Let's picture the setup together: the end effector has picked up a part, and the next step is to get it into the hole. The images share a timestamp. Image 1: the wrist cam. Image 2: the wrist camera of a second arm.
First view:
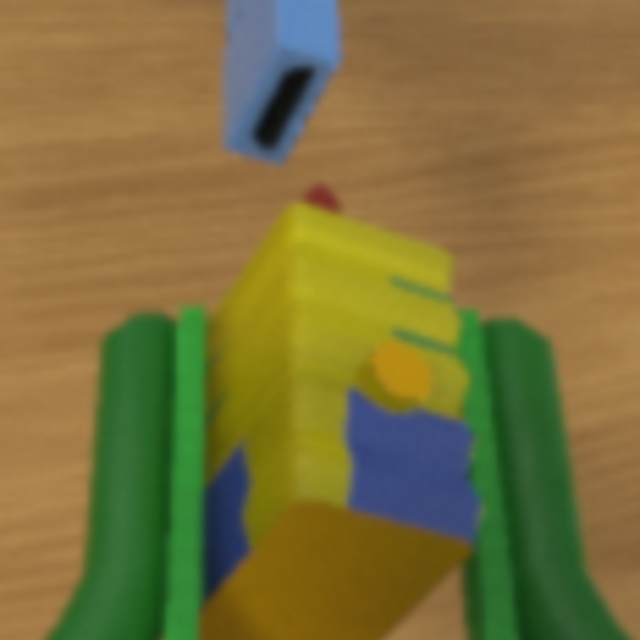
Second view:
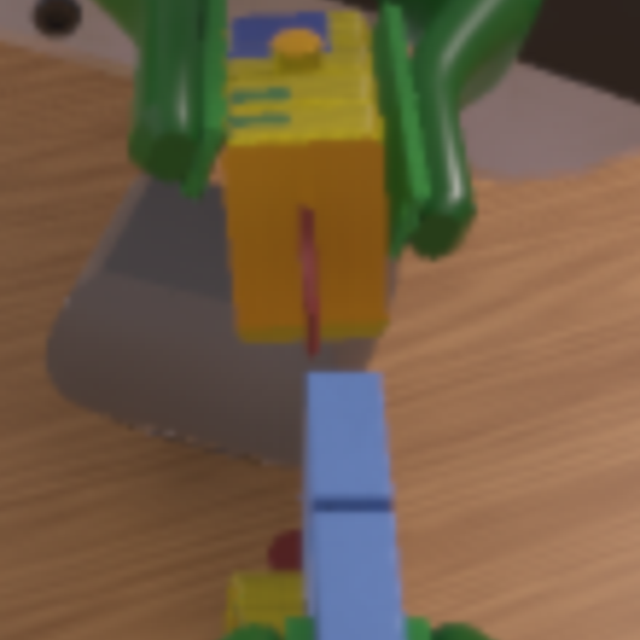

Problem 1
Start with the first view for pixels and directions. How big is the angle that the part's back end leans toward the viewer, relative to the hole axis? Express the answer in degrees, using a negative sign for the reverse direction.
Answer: 0

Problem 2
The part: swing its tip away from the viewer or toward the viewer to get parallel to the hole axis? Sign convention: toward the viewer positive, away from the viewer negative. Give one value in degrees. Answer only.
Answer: 0

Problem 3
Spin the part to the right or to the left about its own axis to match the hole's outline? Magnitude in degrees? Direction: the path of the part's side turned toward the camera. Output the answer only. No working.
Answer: 4° left

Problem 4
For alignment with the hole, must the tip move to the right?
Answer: No
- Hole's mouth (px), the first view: [281, 108]
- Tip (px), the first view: [306, 201]
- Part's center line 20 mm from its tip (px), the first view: [314, 444]
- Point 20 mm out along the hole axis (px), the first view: [286, 321]
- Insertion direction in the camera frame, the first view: [0.01, -0.62, 0.79]
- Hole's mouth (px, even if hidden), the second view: [339, 434]
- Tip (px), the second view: [312, 335]
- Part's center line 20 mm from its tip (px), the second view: [303, 172]
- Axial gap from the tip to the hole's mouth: 9.4 mm
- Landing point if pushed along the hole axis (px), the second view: [317, 428]
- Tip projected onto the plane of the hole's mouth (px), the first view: [302, 108]
